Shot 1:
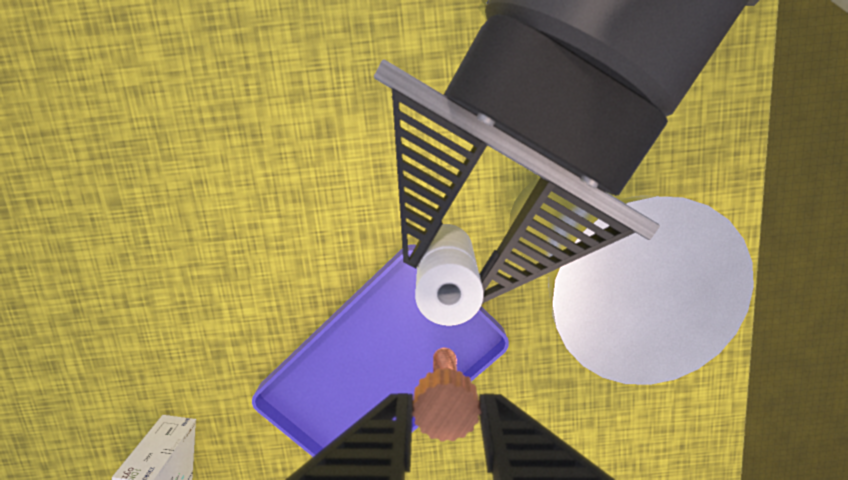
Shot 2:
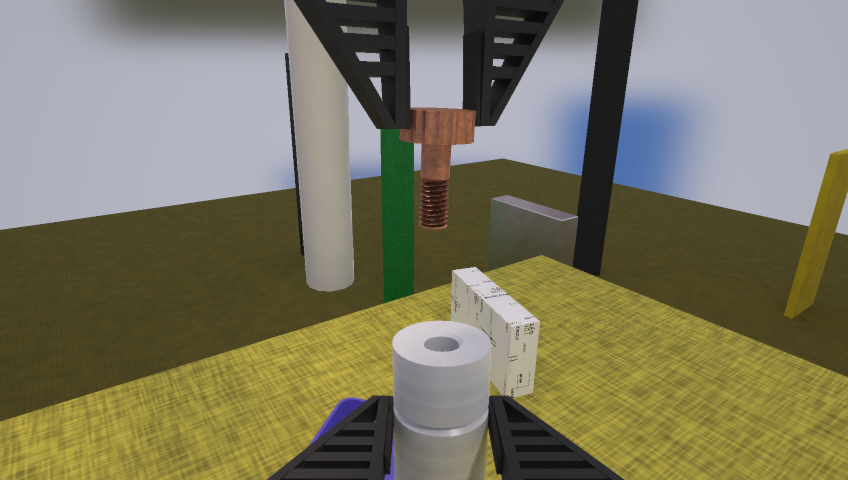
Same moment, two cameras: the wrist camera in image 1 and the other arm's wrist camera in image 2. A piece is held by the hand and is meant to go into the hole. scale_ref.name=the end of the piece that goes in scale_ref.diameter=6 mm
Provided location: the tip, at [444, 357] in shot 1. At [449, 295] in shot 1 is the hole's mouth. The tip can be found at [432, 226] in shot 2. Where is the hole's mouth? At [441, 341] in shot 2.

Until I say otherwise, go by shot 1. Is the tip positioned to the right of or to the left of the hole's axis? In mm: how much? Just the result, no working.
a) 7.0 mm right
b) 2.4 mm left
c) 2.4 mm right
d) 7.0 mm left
b

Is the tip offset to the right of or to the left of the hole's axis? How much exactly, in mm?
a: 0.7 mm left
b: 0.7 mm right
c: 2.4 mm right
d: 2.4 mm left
d

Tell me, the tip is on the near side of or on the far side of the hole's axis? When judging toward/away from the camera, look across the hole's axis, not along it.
Far side

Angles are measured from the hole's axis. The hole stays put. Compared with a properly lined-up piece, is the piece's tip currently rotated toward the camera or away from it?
The tip is rotated 3° away from the camera.

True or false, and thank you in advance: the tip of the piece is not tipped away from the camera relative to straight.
False
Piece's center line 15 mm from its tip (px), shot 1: [445, 391]
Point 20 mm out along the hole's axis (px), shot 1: [451, 329]
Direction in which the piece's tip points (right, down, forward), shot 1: [0.03, -0.28, 0.96]
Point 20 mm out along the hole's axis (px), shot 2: [442, 246]
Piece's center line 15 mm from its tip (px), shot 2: [436, 152]
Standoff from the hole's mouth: 22.4 mm
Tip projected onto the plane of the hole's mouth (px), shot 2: [432, 326]
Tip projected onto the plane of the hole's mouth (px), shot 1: [442, 315]

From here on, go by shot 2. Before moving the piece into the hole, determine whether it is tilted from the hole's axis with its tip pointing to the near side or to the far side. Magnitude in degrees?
2 degrees to the far side
